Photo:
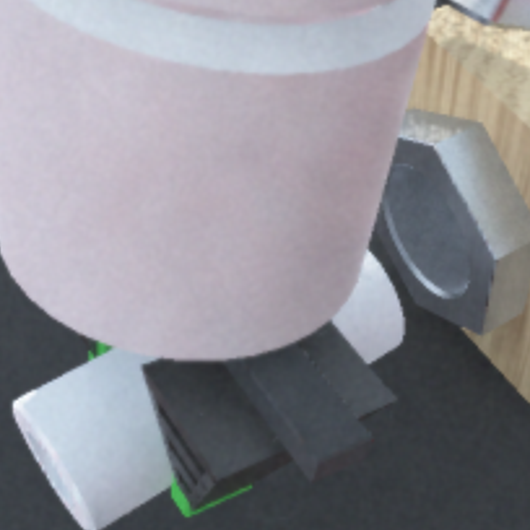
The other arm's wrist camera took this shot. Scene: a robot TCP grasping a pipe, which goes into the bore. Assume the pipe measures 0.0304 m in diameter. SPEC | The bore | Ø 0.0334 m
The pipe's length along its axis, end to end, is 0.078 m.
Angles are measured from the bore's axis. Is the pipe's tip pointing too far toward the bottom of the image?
No

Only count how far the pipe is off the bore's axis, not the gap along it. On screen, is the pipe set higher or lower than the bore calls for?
lower

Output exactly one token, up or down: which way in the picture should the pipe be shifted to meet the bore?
up

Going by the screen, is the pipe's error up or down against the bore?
The error is down on the screen.

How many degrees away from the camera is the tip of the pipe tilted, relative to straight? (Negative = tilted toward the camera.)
3°

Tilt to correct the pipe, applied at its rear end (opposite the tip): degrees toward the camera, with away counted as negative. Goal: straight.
-3°
